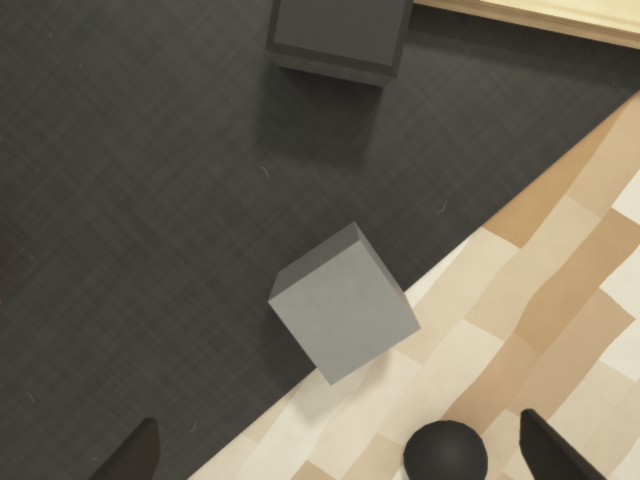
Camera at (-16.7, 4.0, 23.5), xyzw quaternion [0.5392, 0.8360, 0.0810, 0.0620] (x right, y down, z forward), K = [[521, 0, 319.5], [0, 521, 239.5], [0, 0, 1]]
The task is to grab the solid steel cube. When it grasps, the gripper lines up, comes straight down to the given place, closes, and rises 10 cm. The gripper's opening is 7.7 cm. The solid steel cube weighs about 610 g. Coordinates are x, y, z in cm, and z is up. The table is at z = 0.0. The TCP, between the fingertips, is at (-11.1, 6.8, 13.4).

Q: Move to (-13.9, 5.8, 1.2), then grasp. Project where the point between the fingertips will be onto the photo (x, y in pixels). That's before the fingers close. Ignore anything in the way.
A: (341, 210)

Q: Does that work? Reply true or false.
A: false
